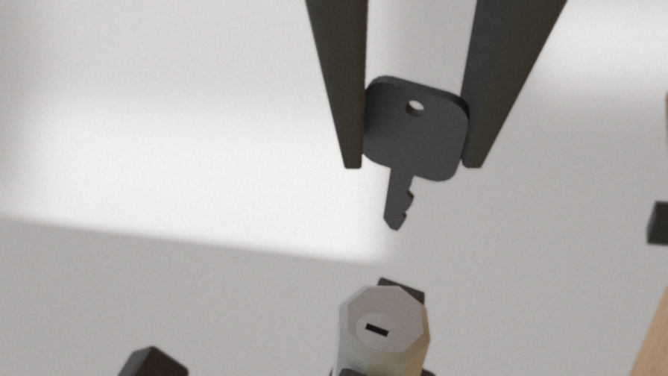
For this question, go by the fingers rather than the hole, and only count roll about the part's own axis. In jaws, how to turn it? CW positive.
-22°

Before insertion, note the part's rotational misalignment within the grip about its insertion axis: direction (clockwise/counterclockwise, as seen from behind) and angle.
Clockwise, 22°
